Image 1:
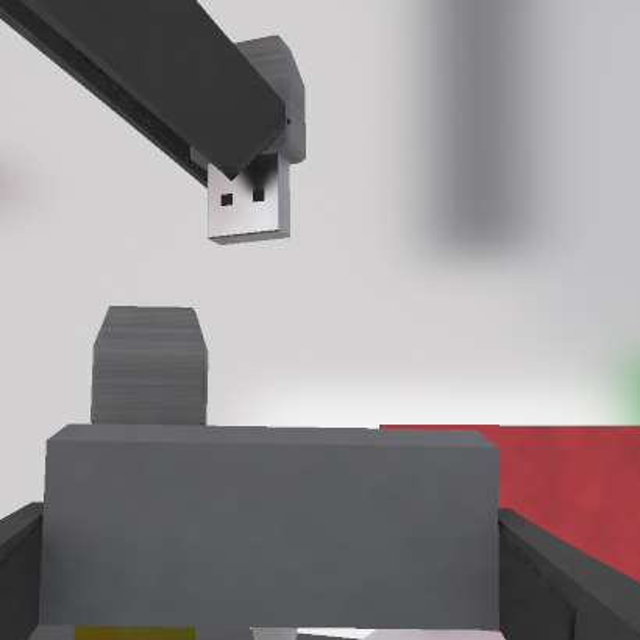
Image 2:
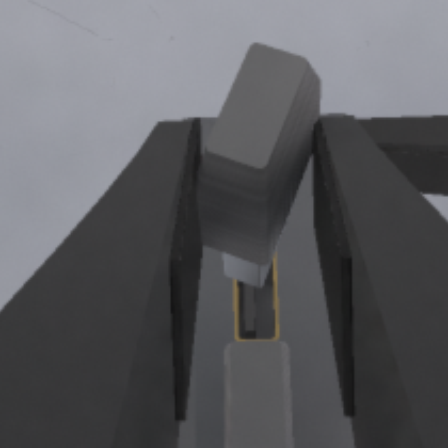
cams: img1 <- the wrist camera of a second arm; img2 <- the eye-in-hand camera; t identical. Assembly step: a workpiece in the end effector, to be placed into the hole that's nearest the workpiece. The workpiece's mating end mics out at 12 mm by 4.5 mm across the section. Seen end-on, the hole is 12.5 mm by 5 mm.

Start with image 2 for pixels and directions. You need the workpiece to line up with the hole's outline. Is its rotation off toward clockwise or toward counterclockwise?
It's off toward clockwise.

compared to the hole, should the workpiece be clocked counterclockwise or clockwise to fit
counterclockwise

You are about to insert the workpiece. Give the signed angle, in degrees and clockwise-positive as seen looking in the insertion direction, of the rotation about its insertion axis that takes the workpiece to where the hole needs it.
-22°

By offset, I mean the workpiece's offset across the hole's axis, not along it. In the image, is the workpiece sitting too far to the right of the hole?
Yes

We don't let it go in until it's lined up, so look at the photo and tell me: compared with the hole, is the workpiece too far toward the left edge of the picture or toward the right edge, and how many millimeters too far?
Toward the right edge, 1.0 mm

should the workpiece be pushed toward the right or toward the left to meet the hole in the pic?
toward the left

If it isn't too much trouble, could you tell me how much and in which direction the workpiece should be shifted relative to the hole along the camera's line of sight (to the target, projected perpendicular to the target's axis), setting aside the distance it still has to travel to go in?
4.9 mm away from the camera

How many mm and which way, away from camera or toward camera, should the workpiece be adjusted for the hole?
4.9 mm away from the camera.

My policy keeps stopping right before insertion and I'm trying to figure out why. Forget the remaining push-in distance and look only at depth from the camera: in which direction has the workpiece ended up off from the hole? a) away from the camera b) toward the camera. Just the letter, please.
b

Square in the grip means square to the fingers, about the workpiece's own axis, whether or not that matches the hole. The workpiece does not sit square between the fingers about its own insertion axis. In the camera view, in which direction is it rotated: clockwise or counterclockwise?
Clockwise

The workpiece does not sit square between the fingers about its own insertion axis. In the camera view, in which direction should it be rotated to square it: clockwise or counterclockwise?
Counterclockwise

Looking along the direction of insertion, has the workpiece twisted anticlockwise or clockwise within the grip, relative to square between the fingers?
clockwise
